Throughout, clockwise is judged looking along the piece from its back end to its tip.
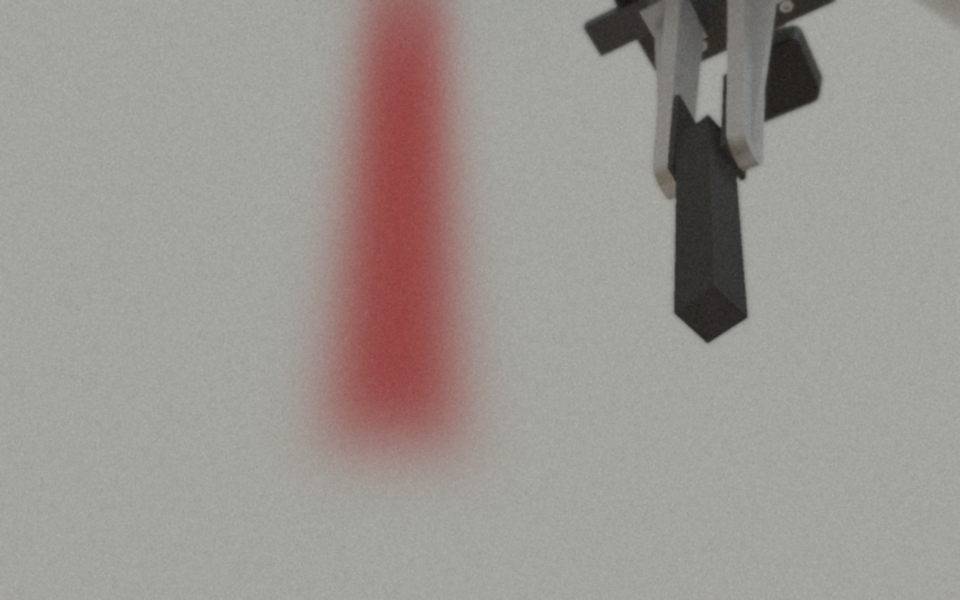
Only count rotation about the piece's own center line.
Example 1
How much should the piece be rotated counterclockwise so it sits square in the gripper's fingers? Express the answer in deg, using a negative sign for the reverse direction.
+15
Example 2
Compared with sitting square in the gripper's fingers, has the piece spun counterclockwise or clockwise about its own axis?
Clockwise
